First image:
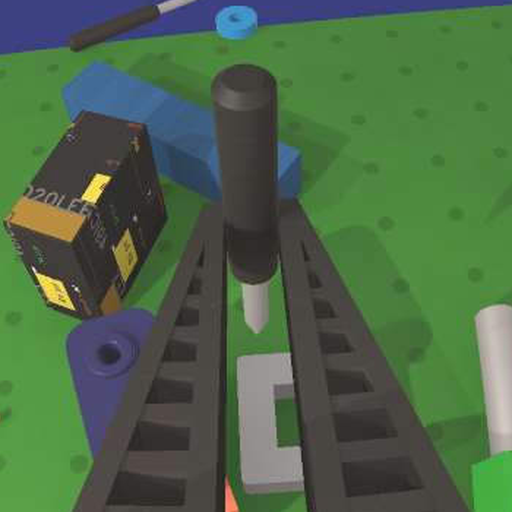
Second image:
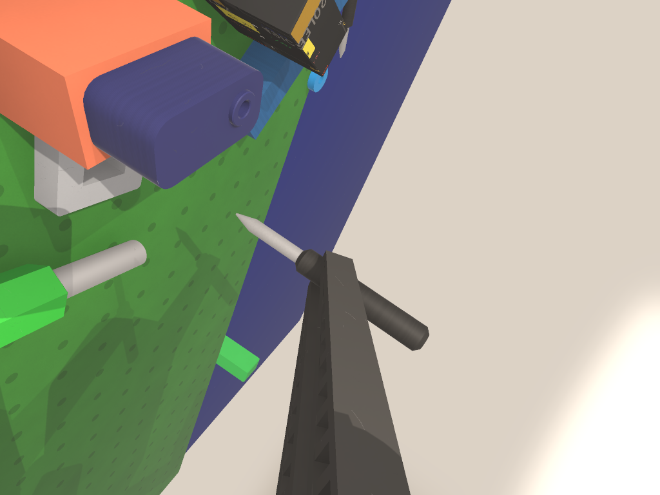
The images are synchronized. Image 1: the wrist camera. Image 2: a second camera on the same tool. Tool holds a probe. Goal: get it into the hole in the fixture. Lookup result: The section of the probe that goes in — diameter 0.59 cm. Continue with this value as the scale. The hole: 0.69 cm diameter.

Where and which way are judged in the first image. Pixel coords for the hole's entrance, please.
(109, 352)
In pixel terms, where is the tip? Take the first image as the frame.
(257, 332)
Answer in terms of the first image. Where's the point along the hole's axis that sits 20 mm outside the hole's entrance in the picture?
(92, 318)
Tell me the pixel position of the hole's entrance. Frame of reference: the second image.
(244, 109)
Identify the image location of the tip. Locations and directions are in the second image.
(236, 214)
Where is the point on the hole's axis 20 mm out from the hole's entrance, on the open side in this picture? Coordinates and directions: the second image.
(289, 135)
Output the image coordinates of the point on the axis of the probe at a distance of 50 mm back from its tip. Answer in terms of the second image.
(336, 282)
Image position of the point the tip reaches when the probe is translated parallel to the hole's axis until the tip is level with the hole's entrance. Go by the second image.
(217, 202)
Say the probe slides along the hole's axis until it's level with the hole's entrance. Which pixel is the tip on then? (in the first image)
(259, 349)
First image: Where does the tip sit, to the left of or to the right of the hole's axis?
Right
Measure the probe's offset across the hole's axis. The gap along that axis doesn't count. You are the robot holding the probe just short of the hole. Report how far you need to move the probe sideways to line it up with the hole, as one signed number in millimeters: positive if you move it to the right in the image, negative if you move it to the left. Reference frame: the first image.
-39.4 mm
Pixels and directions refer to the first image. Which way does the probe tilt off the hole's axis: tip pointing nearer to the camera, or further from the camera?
Further
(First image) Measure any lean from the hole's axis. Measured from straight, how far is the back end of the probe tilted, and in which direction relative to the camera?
2°, toward the camera
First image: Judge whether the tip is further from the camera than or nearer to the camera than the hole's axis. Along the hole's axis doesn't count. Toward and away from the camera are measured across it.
Nearer
